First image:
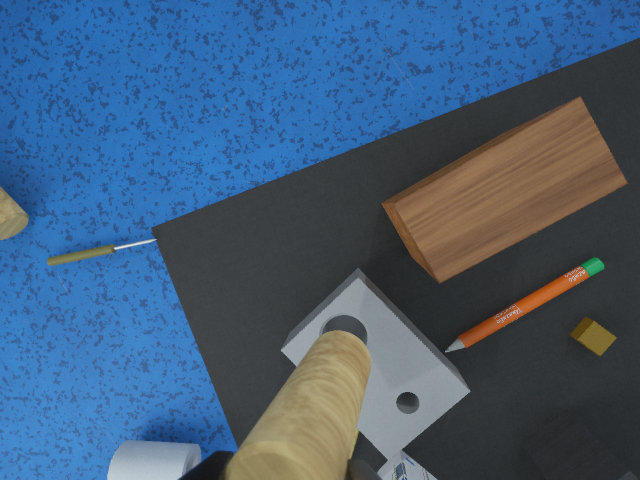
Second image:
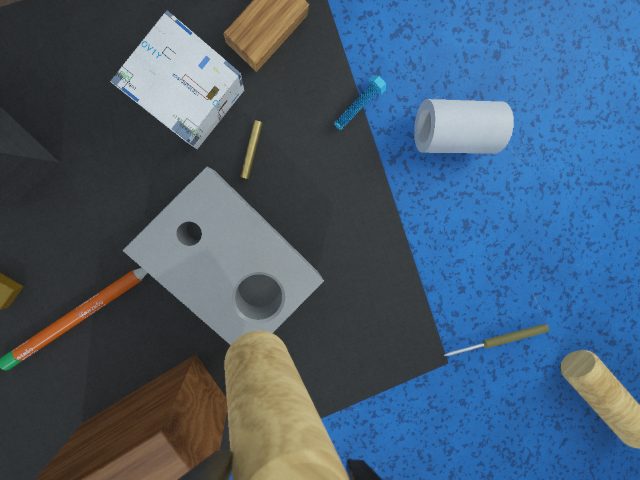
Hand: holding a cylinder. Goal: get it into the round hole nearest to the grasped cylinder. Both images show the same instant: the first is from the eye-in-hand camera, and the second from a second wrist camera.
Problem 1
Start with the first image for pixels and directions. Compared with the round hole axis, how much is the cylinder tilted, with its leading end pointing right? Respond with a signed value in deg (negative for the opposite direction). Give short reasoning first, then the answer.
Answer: Leading end at x=340, y=359
50 mm back along its center line: x=317, y=410
If it were straight, that would be at x=334, y=412
The difference has a component of 17.6 px left
At about 2.61 px/mm, that's 17.6 / 2.61 = 6.7 mm
Its back end leans asin(6.7 / 50) = 8° that way, so its leading end points right
Answer: 8

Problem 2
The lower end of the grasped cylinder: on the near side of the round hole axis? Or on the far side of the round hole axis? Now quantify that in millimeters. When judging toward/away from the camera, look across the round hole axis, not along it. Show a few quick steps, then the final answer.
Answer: The first image: leading end at x=340, y=359, round hole at x=344, y=338
The second image: leading end at x=256, y=359, round hole at x=258, y=297
Let g be the gap along the axis, d the offset away from the first image's camera, and s the offset to the right in the first image
s ≈ -1.2 mm
In the first image it looks 10.8 mm out along the axis: 0.34 g + 0.94 d + 0.01 s = 10.8
In the second image it looks 31.1 mm out along the axis: 0.26 g - 0.97 d = 31.1
Solving: g = 69.2 mm, d = -13.5 mm
Answer: near side, 13.5 mm

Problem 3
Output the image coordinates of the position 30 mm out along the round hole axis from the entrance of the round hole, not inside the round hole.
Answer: x=342, y=355

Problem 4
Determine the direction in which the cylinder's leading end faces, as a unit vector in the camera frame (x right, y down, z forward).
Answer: [0.23, -0.08, 0.97]

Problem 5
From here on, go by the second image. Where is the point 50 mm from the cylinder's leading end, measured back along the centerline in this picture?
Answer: x=270, y=413

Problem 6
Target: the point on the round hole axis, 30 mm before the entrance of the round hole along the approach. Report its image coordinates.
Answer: x=257, y=310

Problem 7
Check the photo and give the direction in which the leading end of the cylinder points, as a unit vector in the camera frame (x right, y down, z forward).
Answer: [-0.27, -0.12, 0.96]

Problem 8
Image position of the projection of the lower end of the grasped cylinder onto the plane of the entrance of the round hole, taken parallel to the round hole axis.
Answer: x=259, y=317

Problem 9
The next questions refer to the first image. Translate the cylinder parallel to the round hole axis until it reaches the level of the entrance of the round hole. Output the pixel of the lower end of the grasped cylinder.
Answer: x=344, y=319

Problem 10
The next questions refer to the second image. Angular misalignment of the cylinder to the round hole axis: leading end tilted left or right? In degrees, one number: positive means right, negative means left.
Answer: -8

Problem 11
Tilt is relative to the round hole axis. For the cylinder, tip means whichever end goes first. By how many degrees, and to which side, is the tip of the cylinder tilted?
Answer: 8° to the left
